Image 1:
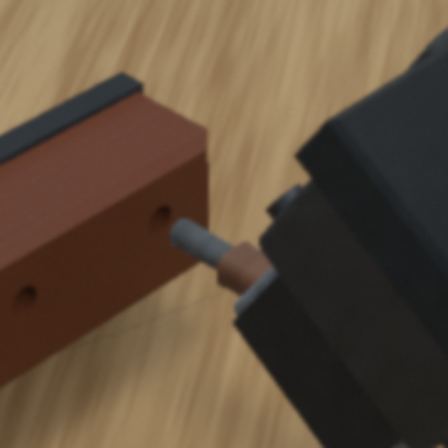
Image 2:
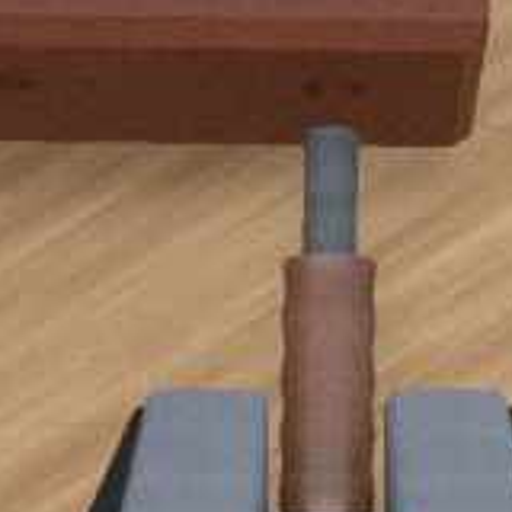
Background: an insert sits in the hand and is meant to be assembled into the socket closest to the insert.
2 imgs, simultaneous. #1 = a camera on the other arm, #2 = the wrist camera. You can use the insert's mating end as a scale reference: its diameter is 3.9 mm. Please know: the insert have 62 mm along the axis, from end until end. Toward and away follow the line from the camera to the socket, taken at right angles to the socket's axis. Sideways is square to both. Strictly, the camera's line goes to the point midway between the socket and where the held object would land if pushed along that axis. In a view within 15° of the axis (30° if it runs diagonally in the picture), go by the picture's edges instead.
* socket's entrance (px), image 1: (160, 220)
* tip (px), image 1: (179, 231)
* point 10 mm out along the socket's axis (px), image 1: (214, 252)
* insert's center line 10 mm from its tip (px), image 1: (234, 264)
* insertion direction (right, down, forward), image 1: [-0.70, -0.28, 0.66]
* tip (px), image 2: (331, 135)
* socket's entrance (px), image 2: (332, 89)
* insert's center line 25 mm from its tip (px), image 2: (326, 474)
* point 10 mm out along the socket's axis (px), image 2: (330, 218)
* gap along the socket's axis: 3.6 mm
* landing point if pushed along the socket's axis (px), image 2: (332, 89)
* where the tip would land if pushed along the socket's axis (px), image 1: (160, 220)
